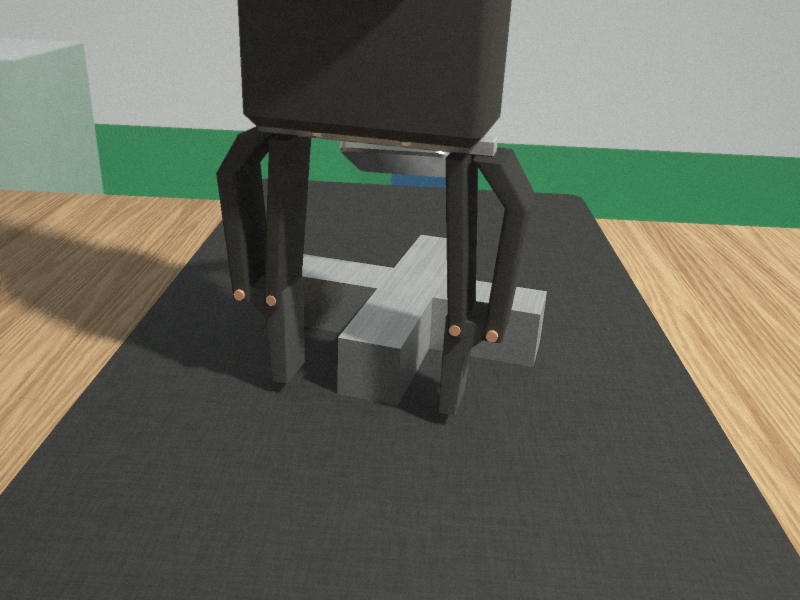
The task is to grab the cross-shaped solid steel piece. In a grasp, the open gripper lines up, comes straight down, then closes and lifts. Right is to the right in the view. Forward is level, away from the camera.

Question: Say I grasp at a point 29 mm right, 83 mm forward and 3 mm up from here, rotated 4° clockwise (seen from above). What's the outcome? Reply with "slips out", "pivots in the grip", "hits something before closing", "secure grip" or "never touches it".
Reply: hits something before closing
